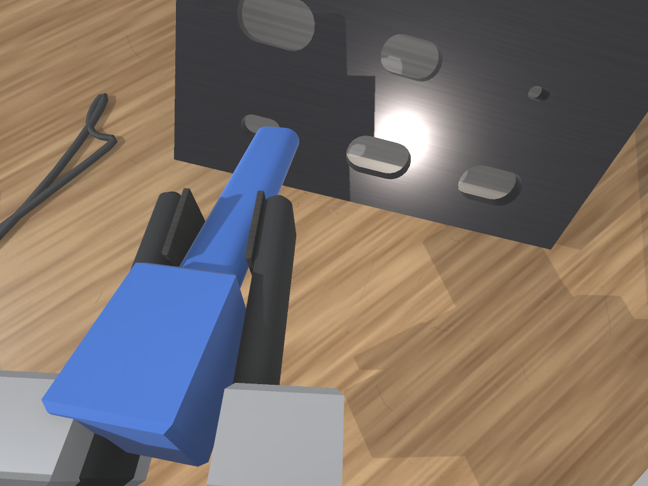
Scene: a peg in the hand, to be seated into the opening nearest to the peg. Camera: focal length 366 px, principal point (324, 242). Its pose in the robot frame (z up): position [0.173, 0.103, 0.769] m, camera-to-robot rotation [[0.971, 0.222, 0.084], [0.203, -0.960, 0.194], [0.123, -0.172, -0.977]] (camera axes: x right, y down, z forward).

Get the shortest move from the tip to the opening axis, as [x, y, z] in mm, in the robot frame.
[-7.6, -2.5, -2.4]
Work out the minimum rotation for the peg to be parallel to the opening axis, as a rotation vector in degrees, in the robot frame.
[-15, 3, 3]
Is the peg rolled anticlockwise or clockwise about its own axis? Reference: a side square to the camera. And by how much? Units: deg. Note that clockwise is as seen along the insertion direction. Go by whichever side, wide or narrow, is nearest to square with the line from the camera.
28.4° anticlockwise
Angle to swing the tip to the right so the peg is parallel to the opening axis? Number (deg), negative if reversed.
-6.9
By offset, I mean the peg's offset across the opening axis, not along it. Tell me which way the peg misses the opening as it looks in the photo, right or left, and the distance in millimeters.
Right, 8.2 millimeters
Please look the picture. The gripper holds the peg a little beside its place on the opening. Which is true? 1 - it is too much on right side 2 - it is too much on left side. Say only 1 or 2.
1
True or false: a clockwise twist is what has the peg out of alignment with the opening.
False
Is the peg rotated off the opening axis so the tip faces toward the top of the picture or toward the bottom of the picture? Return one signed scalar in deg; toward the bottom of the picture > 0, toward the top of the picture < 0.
-13.7
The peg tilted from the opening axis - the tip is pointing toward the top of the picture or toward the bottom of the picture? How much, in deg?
13.7° up
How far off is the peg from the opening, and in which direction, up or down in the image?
1.6 mm up
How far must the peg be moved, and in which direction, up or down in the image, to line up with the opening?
1.6 mm down
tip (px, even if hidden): (278, 137)
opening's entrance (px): (260, 128)
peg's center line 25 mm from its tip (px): (251, 192)
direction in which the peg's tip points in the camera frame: [0.17, -0.72, 0.68]
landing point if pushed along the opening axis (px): (285, 123)
